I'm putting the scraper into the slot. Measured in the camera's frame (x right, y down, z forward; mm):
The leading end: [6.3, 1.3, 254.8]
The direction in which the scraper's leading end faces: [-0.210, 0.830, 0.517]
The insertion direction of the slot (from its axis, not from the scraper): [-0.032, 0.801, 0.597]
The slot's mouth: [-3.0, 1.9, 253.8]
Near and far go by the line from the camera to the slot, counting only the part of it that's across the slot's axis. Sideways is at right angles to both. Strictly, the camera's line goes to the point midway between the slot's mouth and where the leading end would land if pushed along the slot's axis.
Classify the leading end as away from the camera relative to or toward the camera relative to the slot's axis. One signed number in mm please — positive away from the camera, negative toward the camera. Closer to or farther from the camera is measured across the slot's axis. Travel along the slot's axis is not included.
1.4

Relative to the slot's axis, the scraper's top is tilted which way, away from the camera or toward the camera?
away

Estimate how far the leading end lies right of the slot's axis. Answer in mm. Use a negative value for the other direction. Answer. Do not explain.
9.2

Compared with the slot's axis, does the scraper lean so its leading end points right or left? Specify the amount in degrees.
10.2 degrees left
